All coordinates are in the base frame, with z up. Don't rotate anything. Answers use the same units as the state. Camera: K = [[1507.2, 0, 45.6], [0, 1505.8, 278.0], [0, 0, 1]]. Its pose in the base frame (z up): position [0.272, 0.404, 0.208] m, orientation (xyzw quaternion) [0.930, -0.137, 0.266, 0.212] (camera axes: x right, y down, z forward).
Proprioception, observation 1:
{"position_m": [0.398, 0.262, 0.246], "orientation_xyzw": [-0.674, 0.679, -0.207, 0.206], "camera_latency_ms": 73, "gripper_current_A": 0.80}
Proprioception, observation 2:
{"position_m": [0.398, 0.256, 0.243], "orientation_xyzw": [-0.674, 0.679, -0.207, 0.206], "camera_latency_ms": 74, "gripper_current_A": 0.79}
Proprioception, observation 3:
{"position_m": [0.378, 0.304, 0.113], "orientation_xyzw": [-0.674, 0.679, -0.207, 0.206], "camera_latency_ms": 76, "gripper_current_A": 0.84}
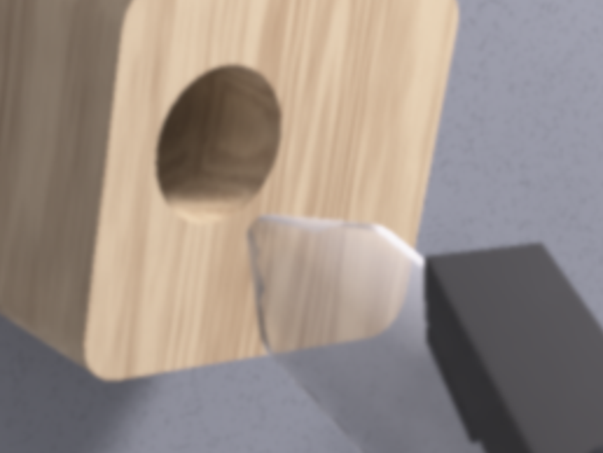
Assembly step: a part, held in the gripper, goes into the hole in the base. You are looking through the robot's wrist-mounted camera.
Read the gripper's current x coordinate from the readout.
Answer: 0.378 m

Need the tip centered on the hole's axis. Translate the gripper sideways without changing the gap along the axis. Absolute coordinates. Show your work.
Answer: Now at [0.378, 0.304, 0.113]
Move by [0.010, 0.003, 0.000]
x: 0.378 + 0.010 = 0.388
y: 0.304 + 0.003 = 0.307
z: 0.113 + 0.000 = 0.113
Final answer: [0.388, 0.307, 0.113]

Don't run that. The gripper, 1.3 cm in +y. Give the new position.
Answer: [0.378, 0.317, 0.113]
